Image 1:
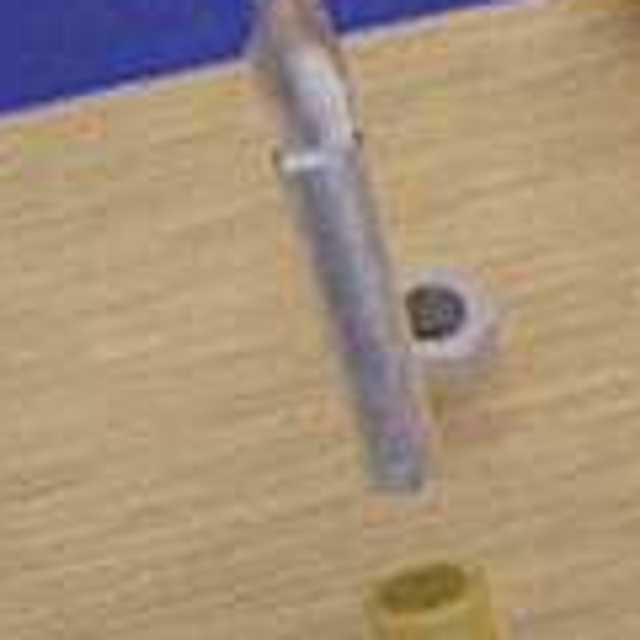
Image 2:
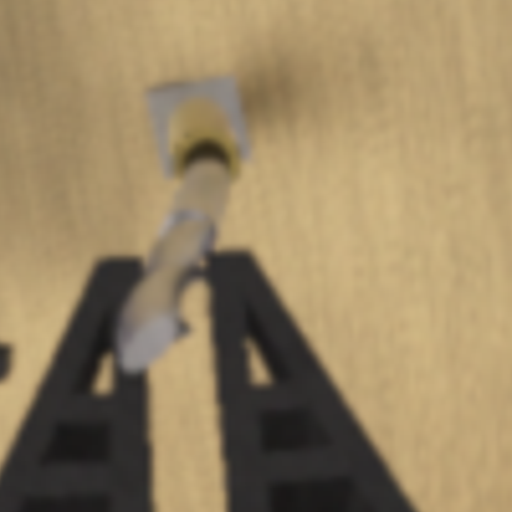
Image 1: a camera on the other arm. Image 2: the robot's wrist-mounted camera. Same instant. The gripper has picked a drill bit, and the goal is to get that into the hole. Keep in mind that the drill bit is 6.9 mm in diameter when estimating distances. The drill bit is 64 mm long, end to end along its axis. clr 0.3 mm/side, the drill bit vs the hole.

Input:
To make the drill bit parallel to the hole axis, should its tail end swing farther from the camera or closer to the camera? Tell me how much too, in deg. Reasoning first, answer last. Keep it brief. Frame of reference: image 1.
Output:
If it were straight, the drill bit would be seen about 67° from end-on
It's seen about 60° from end-on
Its tail end leans 67 - 60 = 7° closer to the camera, so its leading end points farther from the camera
Final answer: Farther, 7 deg
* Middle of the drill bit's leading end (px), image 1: (402, 477)
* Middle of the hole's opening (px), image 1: (424, 588)
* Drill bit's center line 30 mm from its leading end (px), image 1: (311, 126)
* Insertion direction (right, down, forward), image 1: [0.21, 0.93, 0.30]
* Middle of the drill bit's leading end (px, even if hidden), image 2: (207, 182)
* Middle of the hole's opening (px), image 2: (206, 163)
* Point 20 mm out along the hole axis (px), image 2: (213, 195)
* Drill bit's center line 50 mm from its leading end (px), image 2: (167, 295)
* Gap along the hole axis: 10.1 mm
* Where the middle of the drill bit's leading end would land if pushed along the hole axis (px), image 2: (204, 166)
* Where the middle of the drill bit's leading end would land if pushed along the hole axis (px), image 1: (431, 588)
